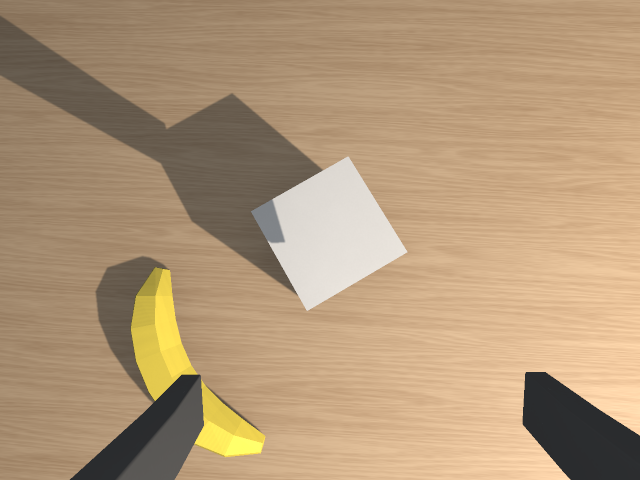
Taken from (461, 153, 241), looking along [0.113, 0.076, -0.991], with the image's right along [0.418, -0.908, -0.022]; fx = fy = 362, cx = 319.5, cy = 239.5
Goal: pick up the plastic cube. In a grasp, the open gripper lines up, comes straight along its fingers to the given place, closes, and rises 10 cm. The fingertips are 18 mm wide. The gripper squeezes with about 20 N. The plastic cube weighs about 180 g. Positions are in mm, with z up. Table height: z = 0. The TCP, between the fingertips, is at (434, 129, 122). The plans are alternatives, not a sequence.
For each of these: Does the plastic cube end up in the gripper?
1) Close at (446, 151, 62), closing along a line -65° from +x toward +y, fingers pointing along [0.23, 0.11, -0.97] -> No
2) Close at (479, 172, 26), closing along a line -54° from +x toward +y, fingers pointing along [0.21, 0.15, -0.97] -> Yes
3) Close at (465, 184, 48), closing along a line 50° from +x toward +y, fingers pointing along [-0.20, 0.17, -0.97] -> Yes
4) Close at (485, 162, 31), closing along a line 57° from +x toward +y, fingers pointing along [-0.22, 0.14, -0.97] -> Yes
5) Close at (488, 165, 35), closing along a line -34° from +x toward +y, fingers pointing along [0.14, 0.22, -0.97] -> Yes
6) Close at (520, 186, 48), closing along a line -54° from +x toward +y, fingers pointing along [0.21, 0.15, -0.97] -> No
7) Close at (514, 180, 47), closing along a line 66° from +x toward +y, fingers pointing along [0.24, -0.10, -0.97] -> No
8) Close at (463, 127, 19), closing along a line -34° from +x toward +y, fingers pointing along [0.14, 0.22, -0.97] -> No
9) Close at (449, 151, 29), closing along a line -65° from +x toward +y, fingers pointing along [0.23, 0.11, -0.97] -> No
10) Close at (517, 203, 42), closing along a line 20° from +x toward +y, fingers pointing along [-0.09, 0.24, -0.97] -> No
